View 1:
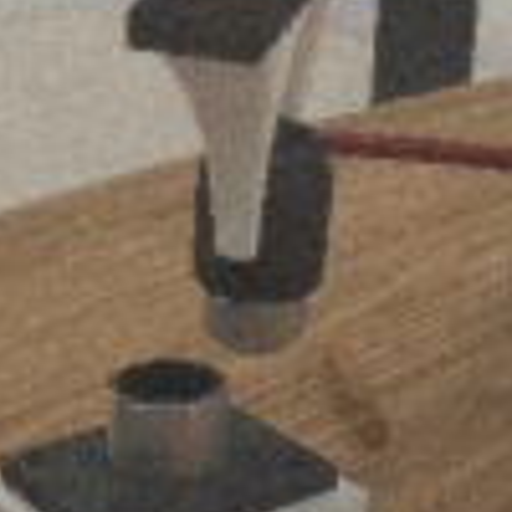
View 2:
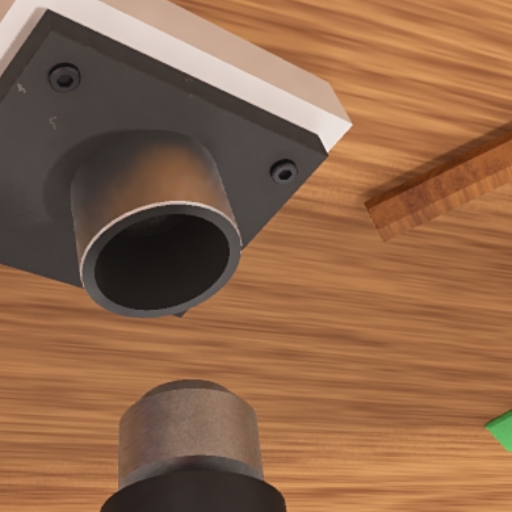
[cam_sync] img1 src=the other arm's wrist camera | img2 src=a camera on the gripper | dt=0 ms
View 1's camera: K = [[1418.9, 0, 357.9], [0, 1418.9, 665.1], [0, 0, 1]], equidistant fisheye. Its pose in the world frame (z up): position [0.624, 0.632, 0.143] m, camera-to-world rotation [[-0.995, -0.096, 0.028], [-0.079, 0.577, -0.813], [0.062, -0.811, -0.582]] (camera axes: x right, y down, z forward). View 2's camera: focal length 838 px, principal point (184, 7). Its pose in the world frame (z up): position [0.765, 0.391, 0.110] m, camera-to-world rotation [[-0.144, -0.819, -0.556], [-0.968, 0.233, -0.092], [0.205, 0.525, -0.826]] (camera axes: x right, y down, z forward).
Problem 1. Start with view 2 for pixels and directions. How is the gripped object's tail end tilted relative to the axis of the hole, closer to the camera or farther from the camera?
farther
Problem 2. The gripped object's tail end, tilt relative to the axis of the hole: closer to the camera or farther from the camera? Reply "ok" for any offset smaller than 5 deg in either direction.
ok
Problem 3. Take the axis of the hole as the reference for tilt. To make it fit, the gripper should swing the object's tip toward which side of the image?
Left
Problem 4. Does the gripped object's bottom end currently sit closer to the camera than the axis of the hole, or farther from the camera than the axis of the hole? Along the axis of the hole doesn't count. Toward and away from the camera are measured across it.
farther
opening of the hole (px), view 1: (167, 381)
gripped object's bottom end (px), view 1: (252, 336)
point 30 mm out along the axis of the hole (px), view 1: (167, 231)
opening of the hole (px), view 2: (162, 263)
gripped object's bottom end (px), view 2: (186, 404)
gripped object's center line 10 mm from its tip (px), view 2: (190, 480)
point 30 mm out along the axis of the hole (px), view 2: (213, 477)
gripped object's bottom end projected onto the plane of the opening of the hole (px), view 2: (171, 336)
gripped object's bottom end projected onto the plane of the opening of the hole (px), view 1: (251, 391)
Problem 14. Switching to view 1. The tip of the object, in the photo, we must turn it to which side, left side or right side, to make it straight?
right
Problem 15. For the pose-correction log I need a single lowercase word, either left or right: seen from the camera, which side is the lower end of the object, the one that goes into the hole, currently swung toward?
left
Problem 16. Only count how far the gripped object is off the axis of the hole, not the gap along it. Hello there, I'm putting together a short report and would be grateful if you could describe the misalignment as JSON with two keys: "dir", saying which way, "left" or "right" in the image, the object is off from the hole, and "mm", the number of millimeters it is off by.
{"dir": "right", "mm": 16}
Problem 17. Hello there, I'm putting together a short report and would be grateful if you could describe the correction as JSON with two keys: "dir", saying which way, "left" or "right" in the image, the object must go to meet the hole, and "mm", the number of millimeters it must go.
{"dir": "left", "mm": 16}
